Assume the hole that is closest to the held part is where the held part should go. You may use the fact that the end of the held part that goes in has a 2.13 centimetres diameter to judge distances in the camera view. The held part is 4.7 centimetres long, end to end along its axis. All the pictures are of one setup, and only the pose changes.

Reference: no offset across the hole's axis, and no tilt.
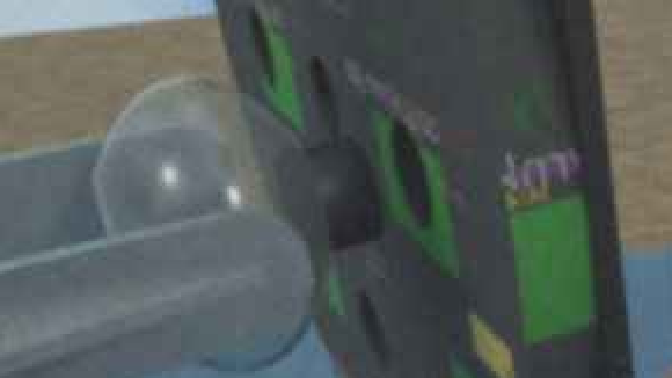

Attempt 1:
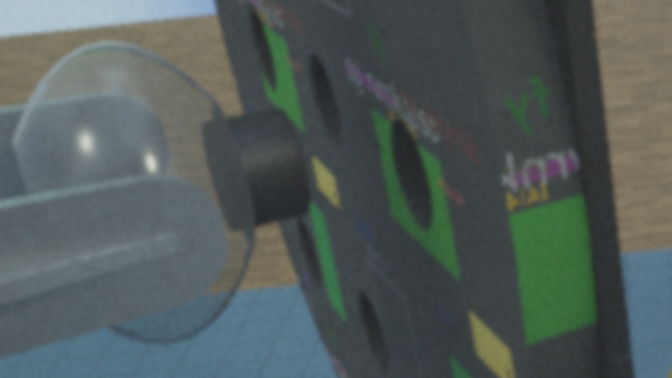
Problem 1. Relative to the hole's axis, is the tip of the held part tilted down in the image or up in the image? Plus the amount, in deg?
down, 2°

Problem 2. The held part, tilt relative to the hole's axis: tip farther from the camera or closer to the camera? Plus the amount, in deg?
0°

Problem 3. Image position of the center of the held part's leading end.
(294, 160)

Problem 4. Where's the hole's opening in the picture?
(411, 174)

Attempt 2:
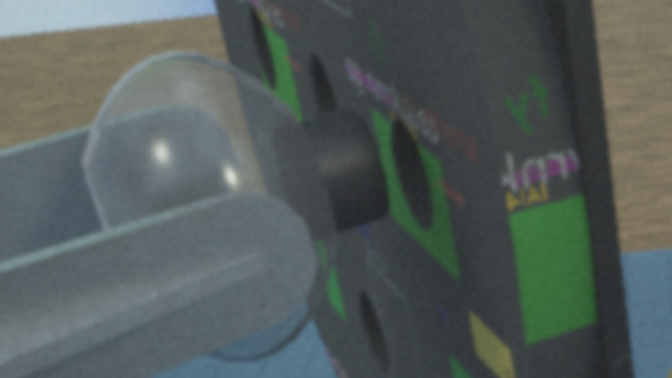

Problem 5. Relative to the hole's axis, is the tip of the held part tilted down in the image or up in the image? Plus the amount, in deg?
up, 2°

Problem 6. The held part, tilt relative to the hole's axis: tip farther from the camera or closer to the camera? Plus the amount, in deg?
closer, 1°

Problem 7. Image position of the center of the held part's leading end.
(369, 162)

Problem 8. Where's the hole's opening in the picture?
(411, 174)

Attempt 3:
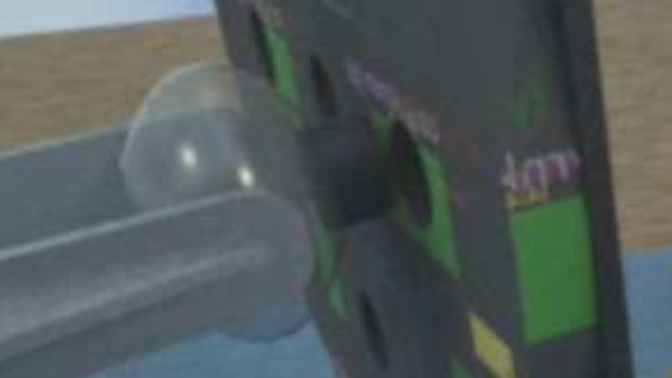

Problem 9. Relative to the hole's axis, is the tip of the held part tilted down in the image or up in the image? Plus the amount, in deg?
up, 2°

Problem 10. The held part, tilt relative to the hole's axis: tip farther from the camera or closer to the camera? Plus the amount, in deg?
closer, 7°

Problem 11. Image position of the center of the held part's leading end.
(379, 162)

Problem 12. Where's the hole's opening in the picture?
(411, 174)
